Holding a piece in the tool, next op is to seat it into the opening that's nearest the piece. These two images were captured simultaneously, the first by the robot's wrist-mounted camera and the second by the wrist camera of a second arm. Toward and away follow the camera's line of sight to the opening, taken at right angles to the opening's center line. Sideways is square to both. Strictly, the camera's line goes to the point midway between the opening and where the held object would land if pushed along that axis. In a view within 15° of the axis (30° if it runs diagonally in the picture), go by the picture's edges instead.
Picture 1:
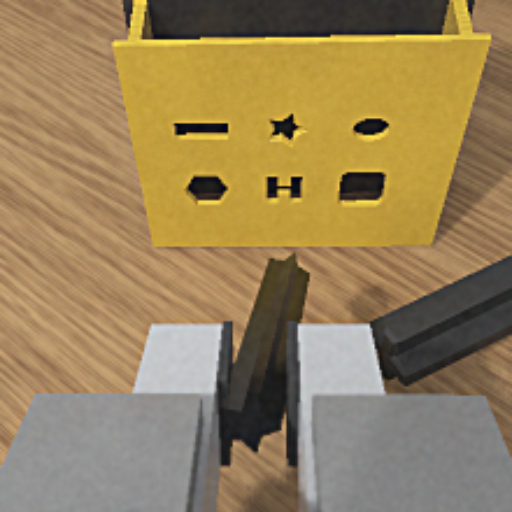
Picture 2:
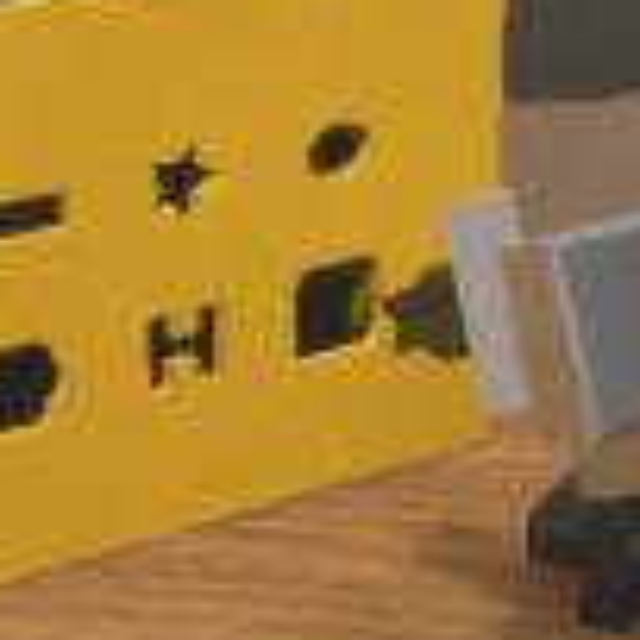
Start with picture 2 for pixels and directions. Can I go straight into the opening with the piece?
No. Swing the piece's back end 19 degrees toward the bottom of the picture and 23 degrees further from the camera, pivoting on its leading end. Then push it straight in.
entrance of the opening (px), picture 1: (285, 130)
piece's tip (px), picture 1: (287, 272)
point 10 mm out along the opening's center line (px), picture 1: (286, 159)
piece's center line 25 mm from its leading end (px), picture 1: (274, 321)
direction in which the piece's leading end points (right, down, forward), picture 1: [0.16, -0.51, 0.85]
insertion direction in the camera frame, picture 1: [0.03, -0.86, 0.50]
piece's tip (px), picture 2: (419, 319)
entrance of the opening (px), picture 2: (183, 185)
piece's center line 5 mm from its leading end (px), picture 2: (441, 313)
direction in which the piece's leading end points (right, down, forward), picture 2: [-0.41, 0.16, 0.90]
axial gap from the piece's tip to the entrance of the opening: 44.8 mm
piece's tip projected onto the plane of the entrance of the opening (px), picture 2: (184, 185)
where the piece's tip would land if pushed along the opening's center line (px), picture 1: (285, 130)

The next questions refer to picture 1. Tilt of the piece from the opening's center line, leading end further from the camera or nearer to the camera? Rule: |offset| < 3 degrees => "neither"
further

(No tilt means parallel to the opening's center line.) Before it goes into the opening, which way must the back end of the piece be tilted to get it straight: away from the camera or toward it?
The back end must be tilted 29° away from the camera.
